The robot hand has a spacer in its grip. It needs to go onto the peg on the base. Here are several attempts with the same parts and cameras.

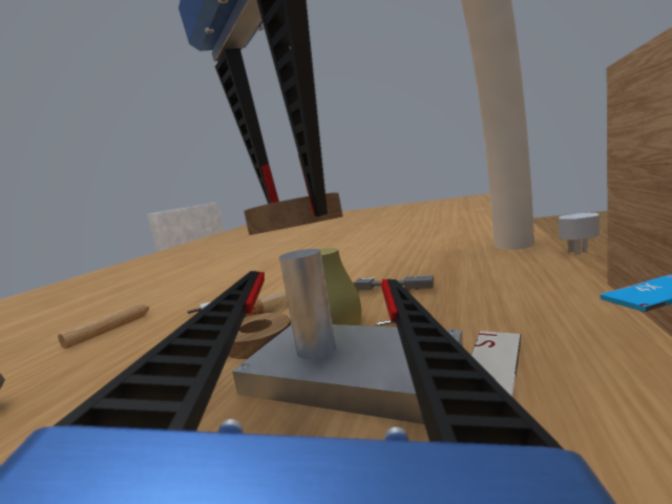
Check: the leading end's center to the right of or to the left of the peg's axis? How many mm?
right, 1.0 mm
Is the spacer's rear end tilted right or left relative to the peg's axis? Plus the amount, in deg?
left, 2°
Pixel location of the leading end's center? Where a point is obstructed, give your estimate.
[296, 225]

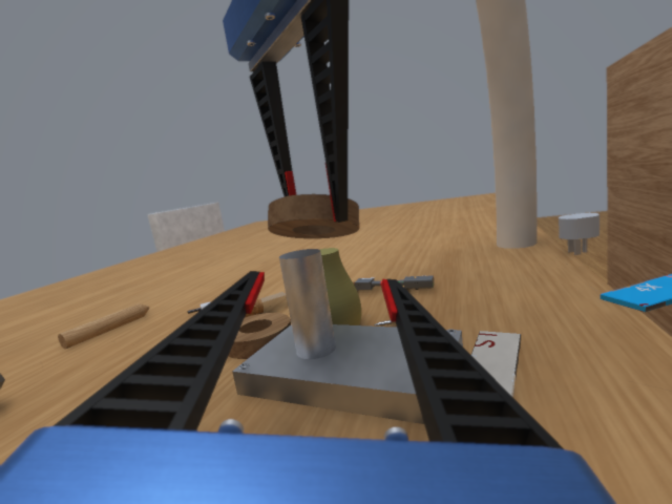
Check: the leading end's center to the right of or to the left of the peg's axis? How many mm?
right, 10.9 mm
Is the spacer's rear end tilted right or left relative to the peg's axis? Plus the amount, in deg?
right, 9°
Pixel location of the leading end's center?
[314, 230]

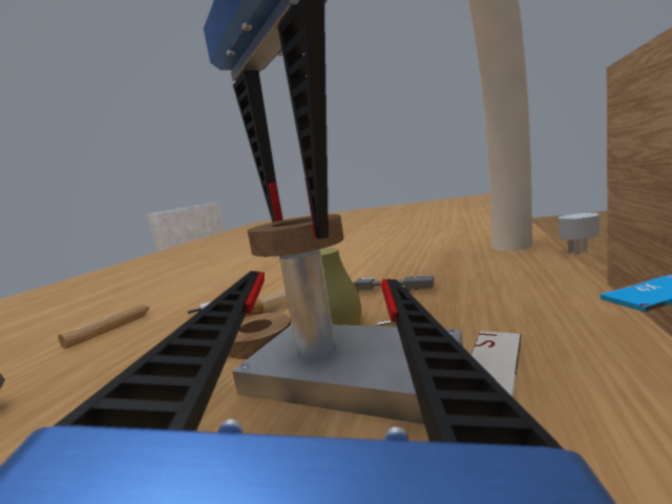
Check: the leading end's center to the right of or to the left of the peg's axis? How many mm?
0.0 mm
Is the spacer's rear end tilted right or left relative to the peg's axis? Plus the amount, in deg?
0°
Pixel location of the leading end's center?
[298, 245]

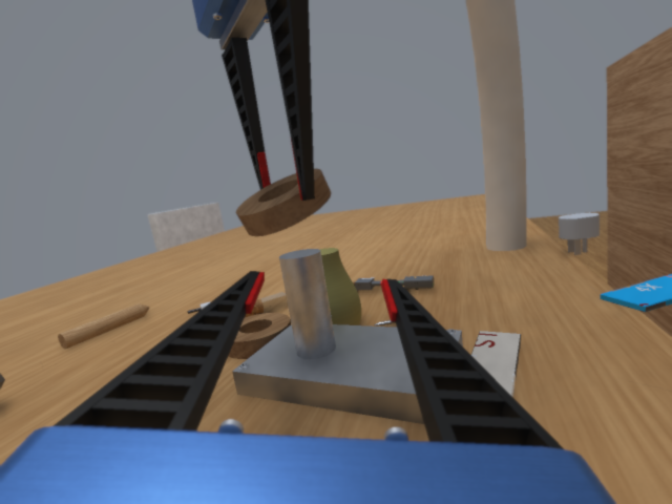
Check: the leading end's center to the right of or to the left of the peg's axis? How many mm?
left, 1.9 mm
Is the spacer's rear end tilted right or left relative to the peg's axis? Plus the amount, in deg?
left, 17°
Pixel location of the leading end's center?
[289, 211]
